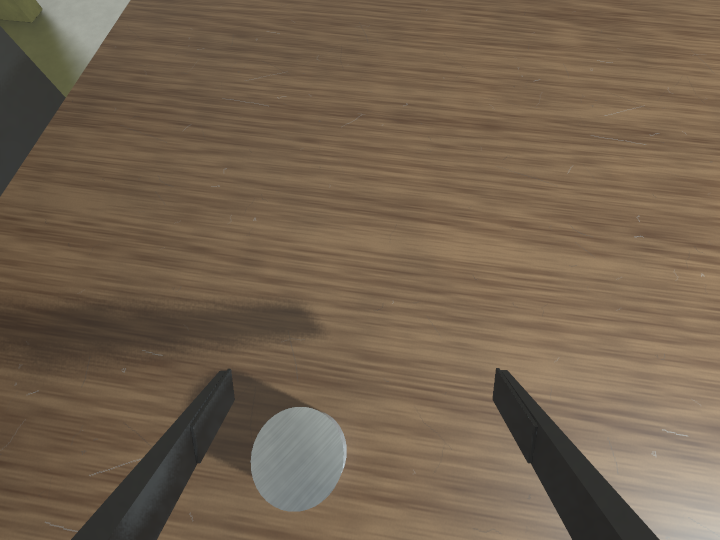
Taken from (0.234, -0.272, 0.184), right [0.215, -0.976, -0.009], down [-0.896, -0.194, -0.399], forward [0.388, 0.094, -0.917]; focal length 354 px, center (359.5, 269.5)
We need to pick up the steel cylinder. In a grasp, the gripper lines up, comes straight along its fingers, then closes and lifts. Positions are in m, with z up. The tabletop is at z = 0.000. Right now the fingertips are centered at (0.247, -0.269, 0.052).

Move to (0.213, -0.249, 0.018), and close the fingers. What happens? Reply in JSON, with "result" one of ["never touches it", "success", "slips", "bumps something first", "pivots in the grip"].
{"result": "success"}
